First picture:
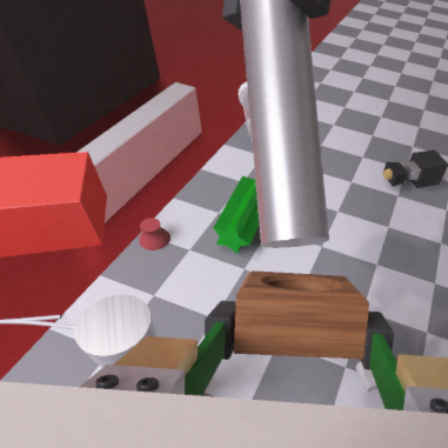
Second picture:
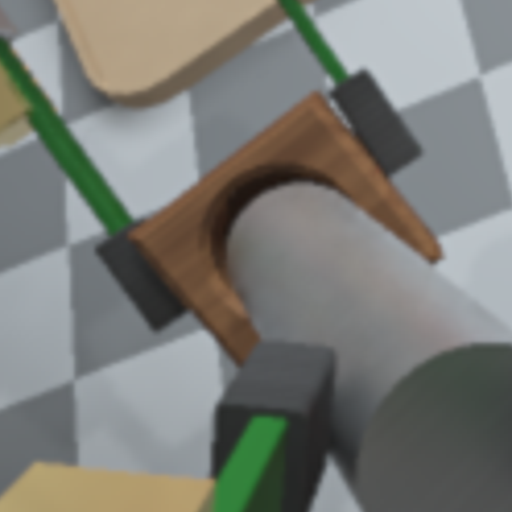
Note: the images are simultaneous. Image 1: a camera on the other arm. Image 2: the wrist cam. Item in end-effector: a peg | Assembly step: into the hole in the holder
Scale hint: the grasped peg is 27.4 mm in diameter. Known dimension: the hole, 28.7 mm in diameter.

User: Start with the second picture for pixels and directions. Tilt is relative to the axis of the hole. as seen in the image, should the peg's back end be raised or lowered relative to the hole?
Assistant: it should be raised.
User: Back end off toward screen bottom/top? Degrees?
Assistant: Toward screen bottom, 4.4°
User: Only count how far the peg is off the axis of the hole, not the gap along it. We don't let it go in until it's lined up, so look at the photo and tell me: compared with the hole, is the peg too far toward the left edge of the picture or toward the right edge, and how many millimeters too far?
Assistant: Toward the right edge, 4.5 mm
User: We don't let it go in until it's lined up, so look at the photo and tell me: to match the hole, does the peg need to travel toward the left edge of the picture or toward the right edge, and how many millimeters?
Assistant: Toward the left edge, 4.5 mm
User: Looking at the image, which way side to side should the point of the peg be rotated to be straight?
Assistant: Right
